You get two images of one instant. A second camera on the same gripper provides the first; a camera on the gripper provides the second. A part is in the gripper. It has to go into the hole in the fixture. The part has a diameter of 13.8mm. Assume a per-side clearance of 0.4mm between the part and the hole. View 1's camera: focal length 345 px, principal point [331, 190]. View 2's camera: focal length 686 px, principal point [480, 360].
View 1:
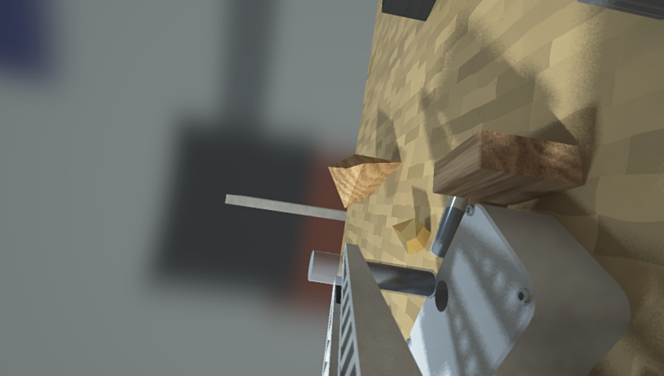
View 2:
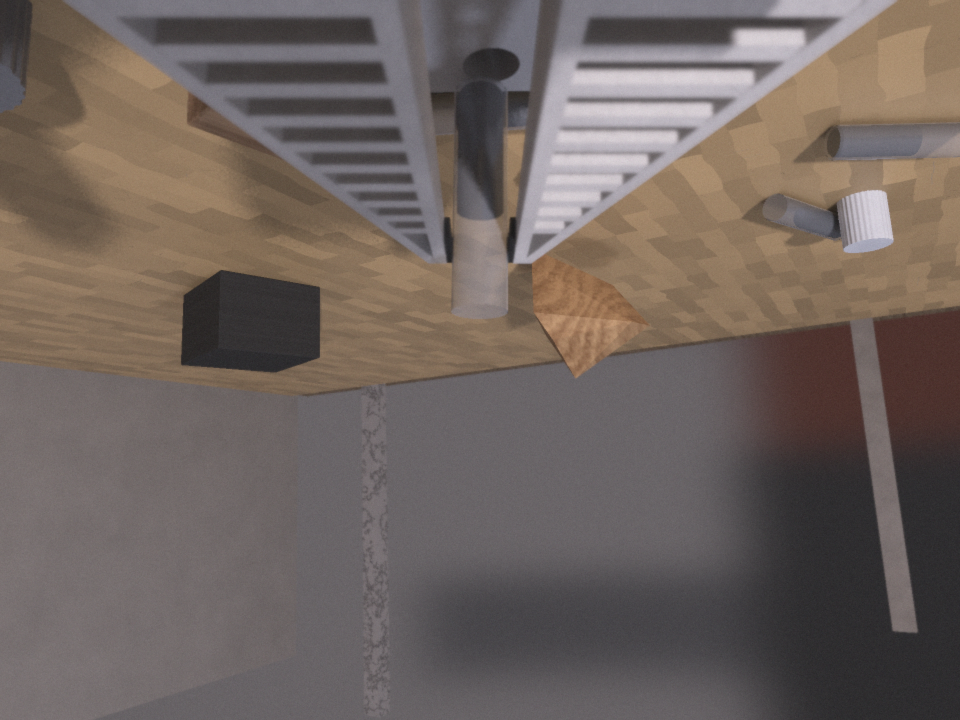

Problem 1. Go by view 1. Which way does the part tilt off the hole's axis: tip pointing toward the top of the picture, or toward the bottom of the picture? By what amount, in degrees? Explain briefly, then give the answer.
Tip at [432, 284]
50 mm back along its center line: [331, 268]
If it were straight, that would be at [330, 270]
The difference has a component of 2.3 px toward the top of the picture
At about 2.2 px/mm, that's 2.3 / 2.2 = 1.0 mm
Its tail end leans asin(1.0 / 50) = 1° that way, so its tip points toward the bottom of the picture
Answer: Down, 1°
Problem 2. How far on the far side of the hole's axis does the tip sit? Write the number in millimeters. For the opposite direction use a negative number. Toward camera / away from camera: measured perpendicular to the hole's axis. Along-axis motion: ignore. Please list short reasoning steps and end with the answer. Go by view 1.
View 1: tip at [432, 284], hole at [441, 295]
View 2: tip at [481, 90], hole at [491, 65]
Let g be the gap along the axis, d the offset away from view 1's camera, and s the offset downward in view 1
s ≈ -4.8 mm
In view 1 it looks 4.4 mm out along the axis: 0.91 g + 0.41 d + 0.01 s = 4.4
In view 2 it looks -2.9 mm across the axis (right is positive): 0.64 d + 0.77 s = -2.9
Solving: g = 4.3 mm, d = 1.2 mm
Answer: 1.2
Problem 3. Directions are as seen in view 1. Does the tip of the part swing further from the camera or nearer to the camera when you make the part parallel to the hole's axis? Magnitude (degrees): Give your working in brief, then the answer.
If it were straight, the part would be seen about 67° from end-on
It's seen about 65° from end-on
Its tail end leans 67 - 65 = 2° nearer to the camera, so its tip points further from the camera
Answer: Nearer, 2°
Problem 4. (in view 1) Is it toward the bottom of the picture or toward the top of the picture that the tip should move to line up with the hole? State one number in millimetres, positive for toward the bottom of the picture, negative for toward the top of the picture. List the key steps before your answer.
Tip at [432, 284], hole at [441, 295]
Gap along the axis ≈ 4.3 mm
Pushed straight in, it lands at [440, 285]
Its miss has a component of 10.3 px toward the top of the picture
Scale that way ≈ 2.15 px/mm
Offset = 10.3 / 2.15 = 4.8 mm
Answer: 4.8
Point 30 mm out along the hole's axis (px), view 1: [380, 287]
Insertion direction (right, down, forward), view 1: [0.98, 0.15, 0.09]
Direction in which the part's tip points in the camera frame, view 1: [0.97, 0.18, 0.13]
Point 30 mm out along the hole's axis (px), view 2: [496, 175]
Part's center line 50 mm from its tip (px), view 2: [479, 274]
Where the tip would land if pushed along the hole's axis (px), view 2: [480, 75]
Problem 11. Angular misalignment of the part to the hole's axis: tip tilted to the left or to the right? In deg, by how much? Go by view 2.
Right, 3°
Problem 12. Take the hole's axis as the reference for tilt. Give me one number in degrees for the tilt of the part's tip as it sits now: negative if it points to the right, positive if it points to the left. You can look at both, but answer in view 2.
-3°
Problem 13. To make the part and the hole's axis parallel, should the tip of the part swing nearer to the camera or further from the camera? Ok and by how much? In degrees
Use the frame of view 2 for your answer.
Nearer, 1°
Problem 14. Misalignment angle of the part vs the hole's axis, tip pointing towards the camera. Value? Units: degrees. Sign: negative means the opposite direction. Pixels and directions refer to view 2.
-1
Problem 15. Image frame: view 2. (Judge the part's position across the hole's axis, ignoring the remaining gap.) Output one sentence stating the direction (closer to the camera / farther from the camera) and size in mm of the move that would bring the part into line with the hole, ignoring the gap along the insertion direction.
Move it 4.0 mm closer to the camera.
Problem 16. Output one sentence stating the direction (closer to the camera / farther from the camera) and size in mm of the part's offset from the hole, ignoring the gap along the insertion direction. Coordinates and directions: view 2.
The part is 4.0 mm farther from the camera.
